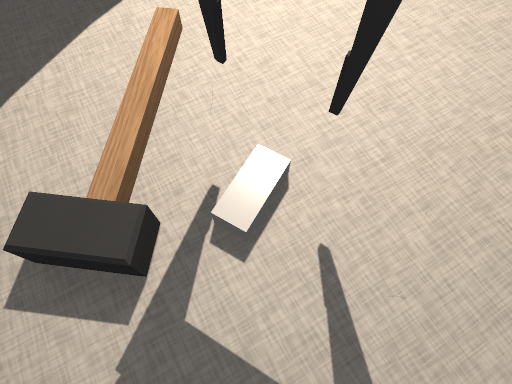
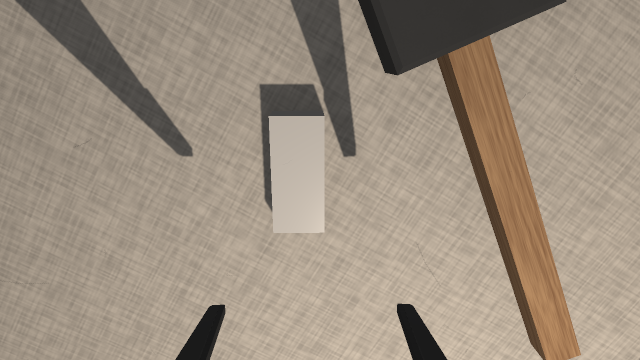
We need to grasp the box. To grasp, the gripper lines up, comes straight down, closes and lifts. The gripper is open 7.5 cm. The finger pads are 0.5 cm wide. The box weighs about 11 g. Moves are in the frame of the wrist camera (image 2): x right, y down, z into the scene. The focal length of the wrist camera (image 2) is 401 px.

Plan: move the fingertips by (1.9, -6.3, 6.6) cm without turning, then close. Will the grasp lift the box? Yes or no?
No

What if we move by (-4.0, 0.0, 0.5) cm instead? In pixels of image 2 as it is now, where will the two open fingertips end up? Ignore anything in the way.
(138, 304) and (305, 303)

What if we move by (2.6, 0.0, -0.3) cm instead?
(285, 310) and (458, 309)
